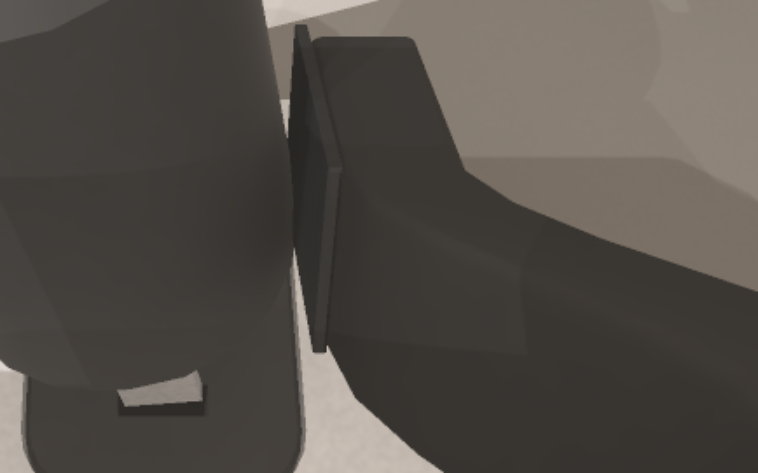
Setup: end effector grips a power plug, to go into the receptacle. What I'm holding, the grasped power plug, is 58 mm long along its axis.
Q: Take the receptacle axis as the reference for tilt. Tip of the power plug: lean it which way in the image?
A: Left
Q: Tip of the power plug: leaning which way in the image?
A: Right
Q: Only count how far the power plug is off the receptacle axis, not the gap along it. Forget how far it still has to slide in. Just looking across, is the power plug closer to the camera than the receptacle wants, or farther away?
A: closer
